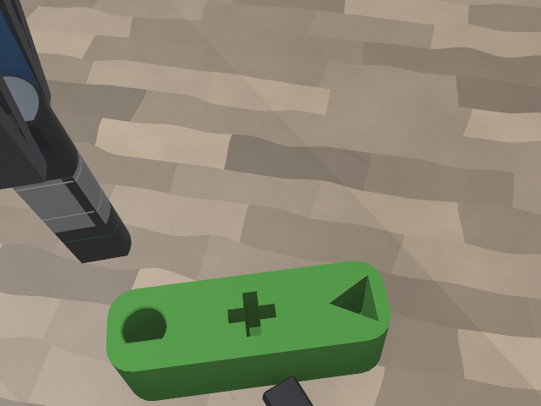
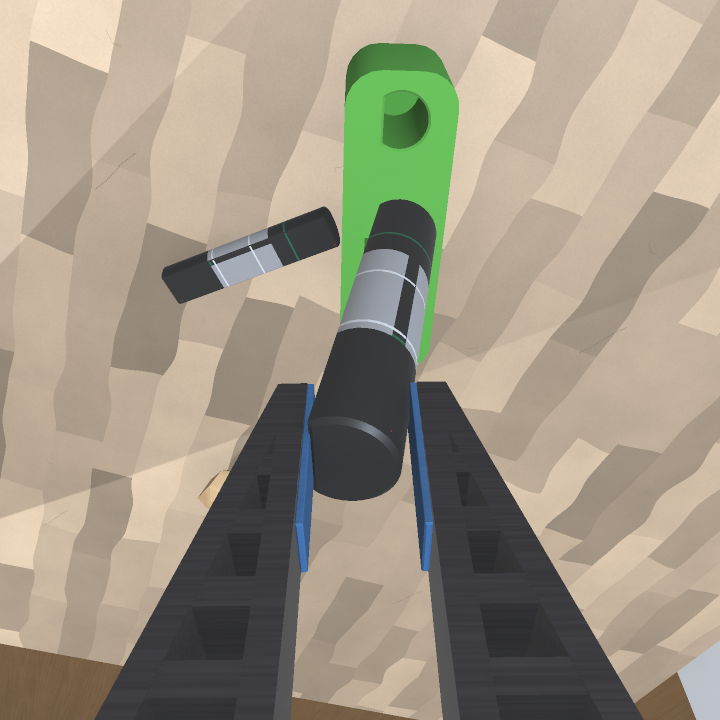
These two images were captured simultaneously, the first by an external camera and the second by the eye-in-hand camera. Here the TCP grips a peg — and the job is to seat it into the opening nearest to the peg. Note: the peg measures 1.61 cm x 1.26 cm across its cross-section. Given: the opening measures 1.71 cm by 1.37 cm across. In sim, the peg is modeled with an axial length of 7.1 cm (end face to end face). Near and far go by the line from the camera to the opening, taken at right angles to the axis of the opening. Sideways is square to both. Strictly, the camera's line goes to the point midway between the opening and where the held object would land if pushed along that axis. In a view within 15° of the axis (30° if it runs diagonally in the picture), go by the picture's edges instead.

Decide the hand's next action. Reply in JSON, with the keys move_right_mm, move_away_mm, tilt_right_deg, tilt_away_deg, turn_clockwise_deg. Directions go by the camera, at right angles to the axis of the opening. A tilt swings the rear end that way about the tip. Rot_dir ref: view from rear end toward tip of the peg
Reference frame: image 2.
{"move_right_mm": 4.3, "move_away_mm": -2.6, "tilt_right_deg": 9, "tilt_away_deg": 2, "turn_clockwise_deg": 3}
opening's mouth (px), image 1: (144, 327)
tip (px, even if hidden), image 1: (104, 245)
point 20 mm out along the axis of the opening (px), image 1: (131, 305)
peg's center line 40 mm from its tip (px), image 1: (57, 183)
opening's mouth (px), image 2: (400, 121)
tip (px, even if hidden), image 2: (400, 232)
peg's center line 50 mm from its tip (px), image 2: (365, 369)
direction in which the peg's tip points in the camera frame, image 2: [0.17, -0.59, 0.79]
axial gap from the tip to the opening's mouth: 67.3 mm
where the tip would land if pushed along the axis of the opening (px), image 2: (387, 132)
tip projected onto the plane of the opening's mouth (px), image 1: (153, 335)

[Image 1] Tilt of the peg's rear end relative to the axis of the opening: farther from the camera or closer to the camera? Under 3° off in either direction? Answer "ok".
closer

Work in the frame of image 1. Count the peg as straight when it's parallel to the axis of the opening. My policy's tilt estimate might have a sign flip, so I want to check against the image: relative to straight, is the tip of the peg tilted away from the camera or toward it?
The tip is tilted away from the camera.
